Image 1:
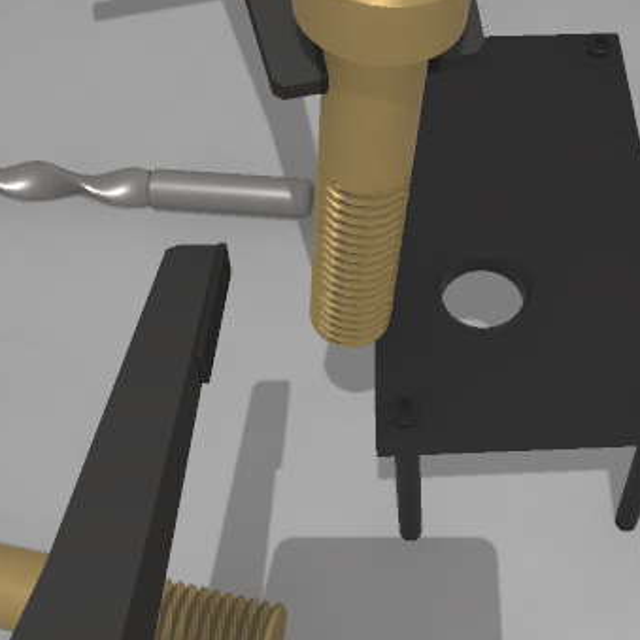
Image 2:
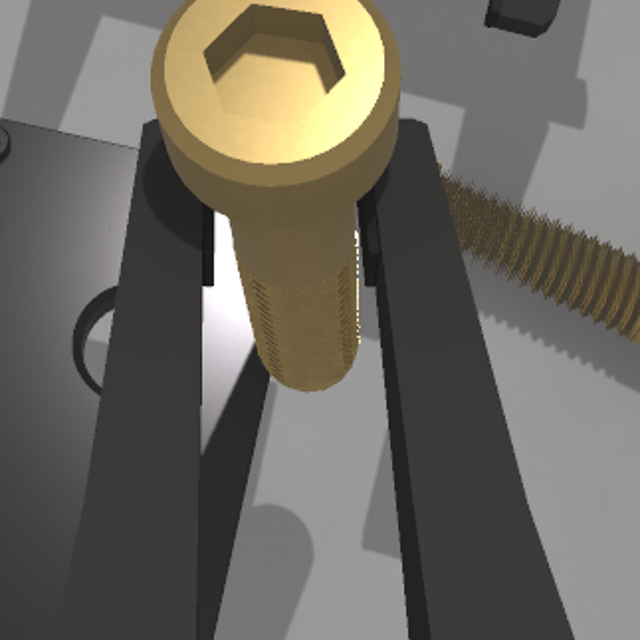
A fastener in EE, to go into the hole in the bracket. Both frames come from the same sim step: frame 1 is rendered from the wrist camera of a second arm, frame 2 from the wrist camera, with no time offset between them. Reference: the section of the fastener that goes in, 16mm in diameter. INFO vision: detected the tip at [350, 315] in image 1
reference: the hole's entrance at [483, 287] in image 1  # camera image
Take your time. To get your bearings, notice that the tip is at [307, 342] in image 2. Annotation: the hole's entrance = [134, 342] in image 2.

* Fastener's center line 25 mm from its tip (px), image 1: [357, 236]
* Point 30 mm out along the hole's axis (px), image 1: [488, 193]
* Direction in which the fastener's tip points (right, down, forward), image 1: [-0.12, 0.64, 0.76]
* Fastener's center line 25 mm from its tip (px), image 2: [301, 288]
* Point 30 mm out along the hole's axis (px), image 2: [127, 276]
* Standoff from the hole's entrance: 1.0 mm
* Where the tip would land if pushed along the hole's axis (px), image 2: [307, 344]
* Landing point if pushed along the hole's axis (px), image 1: [350, 317]
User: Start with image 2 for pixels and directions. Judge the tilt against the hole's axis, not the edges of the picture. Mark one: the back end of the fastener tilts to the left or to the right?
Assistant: left
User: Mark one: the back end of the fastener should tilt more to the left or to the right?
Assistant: right
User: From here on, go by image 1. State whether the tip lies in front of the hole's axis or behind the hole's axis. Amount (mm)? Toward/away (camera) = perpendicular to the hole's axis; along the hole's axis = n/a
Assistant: 6.2 mm in front
